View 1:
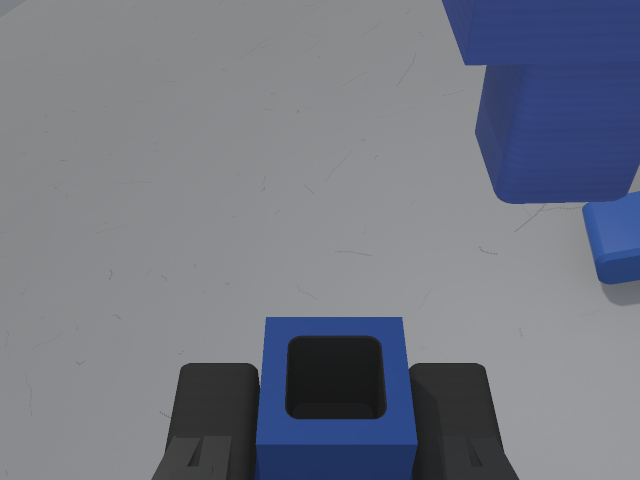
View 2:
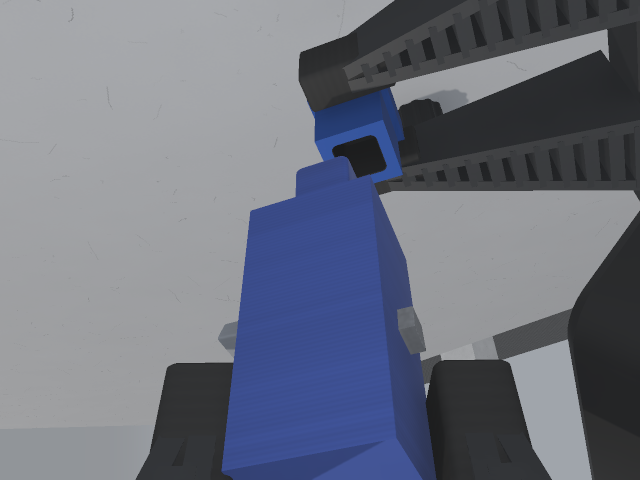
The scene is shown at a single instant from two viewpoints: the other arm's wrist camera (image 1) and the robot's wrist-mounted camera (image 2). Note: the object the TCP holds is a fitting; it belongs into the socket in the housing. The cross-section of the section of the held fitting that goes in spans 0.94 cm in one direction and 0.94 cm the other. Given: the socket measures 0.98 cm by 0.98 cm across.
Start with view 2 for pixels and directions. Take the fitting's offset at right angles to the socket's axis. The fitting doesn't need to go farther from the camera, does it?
Yes, it does.
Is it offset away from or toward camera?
Toward
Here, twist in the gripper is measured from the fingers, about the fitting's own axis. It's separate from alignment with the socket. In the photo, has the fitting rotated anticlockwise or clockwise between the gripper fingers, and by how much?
It has rotated 20.6° anticlockwise between the fingers.
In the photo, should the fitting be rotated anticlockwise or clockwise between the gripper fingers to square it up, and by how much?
It should be rotated 20.6° clockwise between the fingers.
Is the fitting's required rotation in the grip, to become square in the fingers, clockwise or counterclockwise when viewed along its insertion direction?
Clockwise
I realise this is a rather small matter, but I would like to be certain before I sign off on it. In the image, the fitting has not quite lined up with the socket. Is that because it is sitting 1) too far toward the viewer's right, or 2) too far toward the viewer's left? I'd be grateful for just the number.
2
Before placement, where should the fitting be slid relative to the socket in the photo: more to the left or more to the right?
It should be slid more to the right.
